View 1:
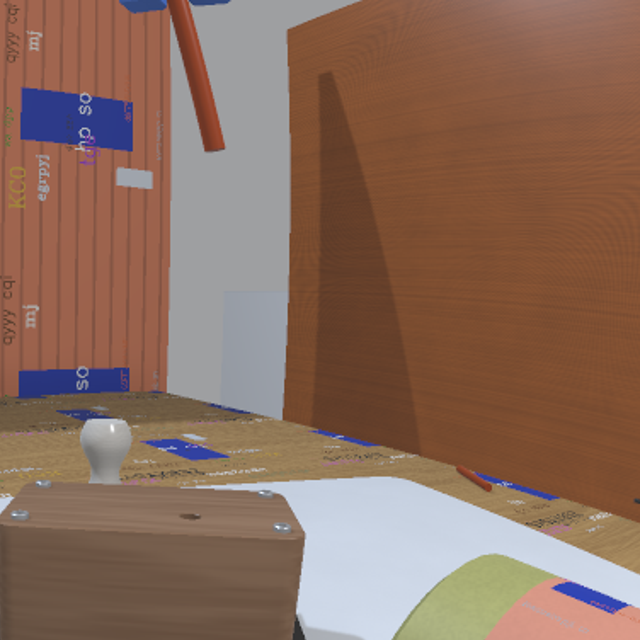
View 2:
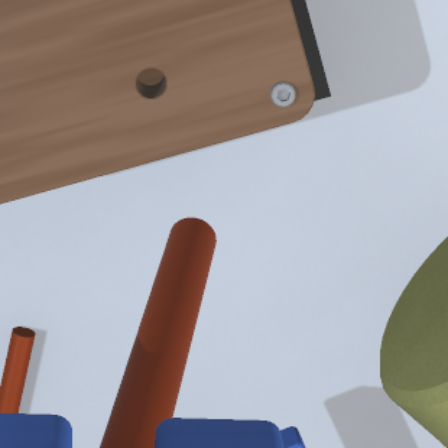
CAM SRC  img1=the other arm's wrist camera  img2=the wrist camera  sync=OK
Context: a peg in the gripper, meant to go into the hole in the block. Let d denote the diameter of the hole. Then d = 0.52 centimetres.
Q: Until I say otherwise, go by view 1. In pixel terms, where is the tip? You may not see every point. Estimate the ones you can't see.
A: (215, 150)

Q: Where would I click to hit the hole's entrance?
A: (190, 516)

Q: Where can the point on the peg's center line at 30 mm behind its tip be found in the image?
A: (185, 30)

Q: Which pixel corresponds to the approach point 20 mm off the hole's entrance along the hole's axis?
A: (194, 433)

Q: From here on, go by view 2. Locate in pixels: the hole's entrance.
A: (151, 83)

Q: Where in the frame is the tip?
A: (192, 238)

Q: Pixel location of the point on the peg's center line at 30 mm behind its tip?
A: (142, 412)

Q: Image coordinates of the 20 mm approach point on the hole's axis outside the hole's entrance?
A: (153, 110)

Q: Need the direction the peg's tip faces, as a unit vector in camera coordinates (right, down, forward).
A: [0.19, -0.31, 0.93]

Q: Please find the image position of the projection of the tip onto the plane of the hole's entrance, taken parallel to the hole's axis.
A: (167, 72)

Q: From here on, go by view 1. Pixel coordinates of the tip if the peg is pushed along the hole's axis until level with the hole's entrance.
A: (203, 515)

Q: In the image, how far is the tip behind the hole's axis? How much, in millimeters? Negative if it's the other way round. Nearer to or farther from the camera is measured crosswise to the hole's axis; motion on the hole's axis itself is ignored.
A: +1

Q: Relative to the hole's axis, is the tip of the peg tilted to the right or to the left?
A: right

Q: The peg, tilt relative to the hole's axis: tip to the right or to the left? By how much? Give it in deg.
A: right, 12°

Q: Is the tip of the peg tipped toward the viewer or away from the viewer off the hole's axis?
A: away

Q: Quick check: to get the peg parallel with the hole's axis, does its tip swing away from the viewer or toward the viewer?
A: toward

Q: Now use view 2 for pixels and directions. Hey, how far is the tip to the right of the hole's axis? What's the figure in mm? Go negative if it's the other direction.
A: +3

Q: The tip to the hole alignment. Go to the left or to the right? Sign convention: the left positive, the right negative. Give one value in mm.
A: +3

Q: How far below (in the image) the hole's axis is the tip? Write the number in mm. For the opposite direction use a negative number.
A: -2

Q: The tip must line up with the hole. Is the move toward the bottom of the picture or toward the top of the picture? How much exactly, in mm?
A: down, 2 mm
